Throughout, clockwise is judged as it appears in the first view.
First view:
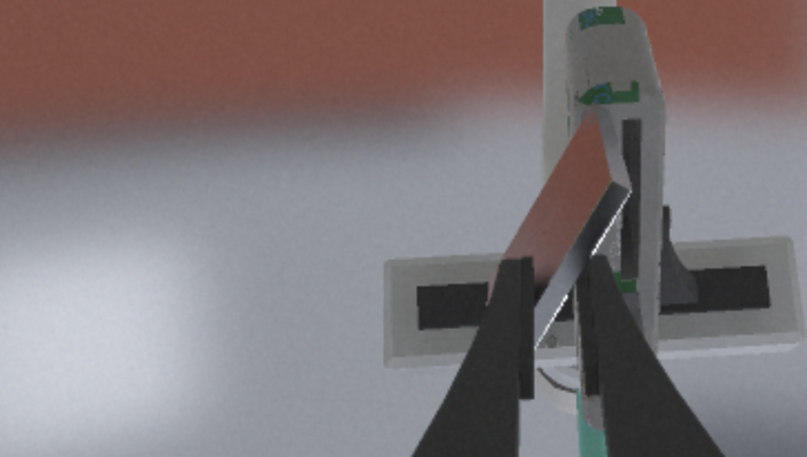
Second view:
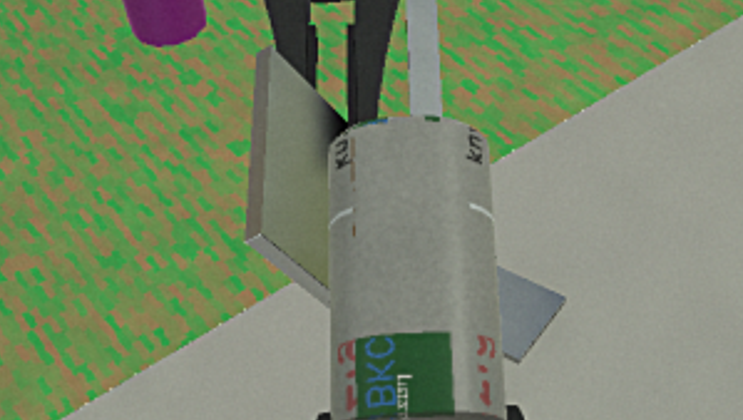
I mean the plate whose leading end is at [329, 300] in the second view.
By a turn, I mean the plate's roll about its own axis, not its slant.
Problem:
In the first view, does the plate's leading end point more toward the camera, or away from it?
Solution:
away
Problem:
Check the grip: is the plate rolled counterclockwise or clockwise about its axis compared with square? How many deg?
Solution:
32 degrees clockwise
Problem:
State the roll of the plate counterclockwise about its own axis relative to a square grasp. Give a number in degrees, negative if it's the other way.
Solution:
-32
